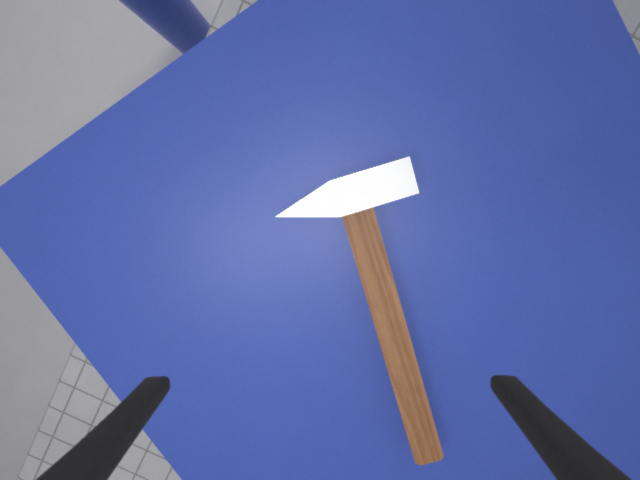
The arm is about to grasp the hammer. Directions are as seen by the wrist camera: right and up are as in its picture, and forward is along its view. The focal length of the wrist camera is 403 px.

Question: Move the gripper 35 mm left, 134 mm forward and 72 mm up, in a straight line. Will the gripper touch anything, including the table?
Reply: Yes.

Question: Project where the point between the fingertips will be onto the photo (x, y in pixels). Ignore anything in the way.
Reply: (265, 184)

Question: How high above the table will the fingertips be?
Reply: 11 mm
